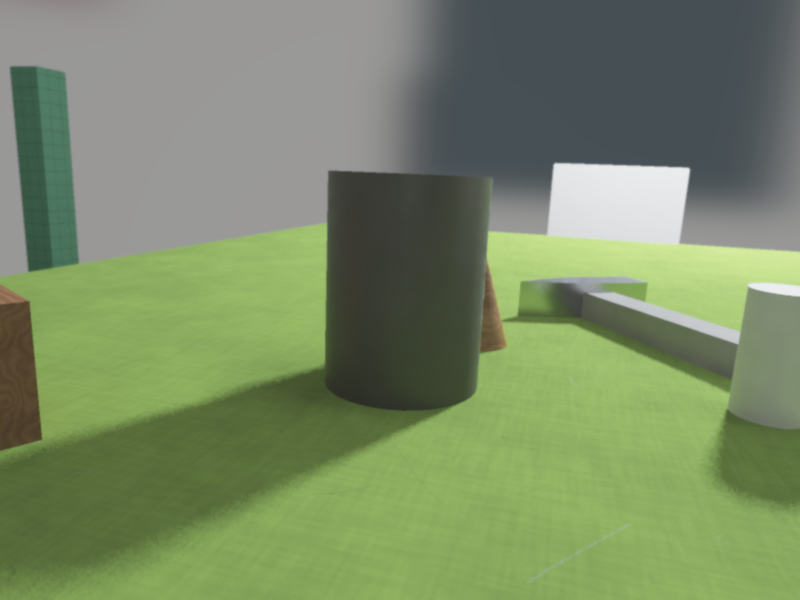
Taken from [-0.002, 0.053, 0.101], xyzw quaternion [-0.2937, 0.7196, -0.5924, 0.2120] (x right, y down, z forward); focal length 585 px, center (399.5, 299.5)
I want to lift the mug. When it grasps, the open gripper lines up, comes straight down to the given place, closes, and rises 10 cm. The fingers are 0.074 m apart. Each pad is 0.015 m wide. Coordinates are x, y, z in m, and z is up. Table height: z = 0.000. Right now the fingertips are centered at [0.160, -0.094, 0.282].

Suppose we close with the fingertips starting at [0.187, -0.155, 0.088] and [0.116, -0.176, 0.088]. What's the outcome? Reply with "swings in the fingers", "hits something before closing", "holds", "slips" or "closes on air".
holds
